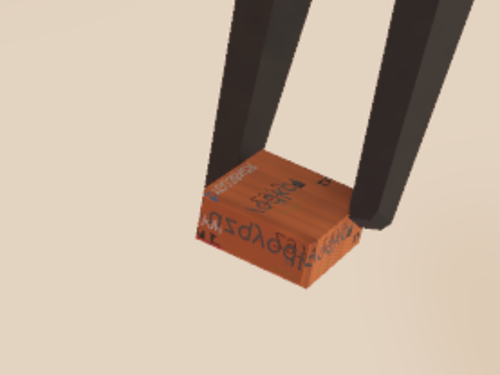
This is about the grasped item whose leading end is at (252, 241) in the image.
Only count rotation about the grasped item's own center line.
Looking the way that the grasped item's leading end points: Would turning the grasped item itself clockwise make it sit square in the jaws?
Yes
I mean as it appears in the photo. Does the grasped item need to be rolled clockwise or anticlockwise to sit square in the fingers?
Anticlockwise
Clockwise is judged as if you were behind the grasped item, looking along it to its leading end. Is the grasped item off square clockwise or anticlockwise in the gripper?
Anticlockwise
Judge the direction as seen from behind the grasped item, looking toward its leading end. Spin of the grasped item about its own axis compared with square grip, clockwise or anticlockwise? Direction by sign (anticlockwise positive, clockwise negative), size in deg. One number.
16.9
